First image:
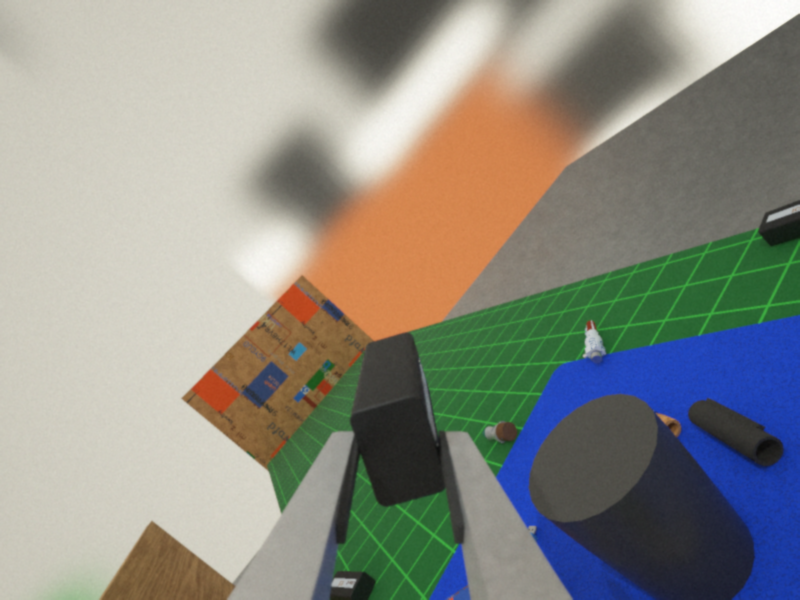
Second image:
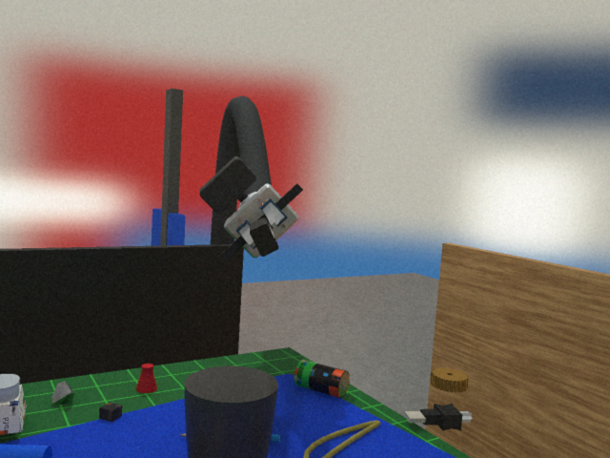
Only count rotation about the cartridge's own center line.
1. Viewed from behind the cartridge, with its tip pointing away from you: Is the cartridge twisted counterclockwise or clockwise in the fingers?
Counterclockwise
